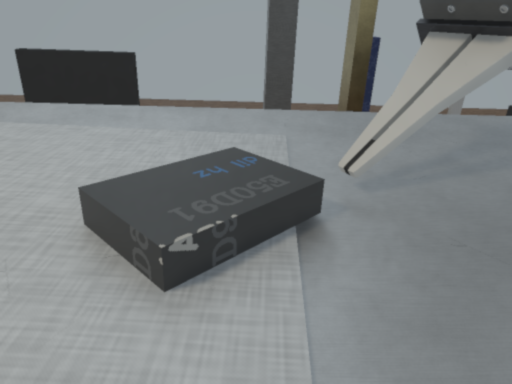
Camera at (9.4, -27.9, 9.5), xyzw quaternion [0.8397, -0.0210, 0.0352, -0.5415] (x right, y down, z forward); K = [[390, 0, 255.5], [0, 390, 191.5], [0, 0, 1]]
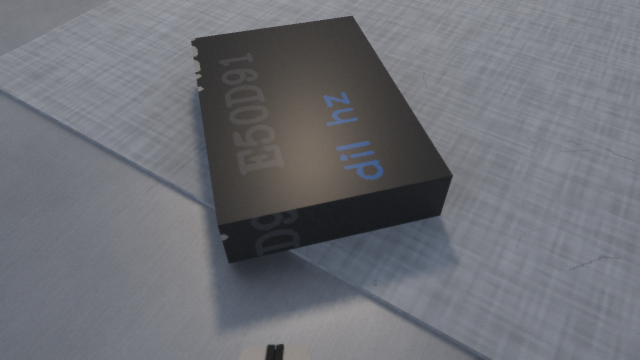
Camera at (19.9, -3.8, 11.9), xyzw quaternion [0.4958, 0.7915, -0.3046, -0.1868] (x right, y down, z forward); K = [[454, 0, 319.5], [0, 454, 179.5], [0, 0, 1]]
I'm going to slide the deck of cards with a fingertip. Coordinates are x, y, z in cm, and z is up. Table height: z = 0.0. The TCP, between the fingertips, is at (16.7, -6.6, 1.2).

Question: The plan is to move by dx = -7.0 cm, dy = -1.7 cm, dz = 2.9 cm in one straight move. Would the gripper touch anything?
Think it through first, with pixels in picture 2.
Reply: Path of the gripper's tip: (276, 355) to (336, 73)
Height above the table: 1.2 cm to 4.2 cm
Nothing is in the way.
Answer: No.

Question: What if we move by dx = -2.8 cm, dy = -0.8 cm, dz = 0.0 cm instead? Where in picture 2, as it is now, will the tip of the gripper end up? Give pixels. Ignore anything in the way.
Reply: (300, 252)

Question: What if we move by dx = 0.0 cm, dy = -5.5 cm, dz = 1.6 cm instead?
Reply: (76, 232)
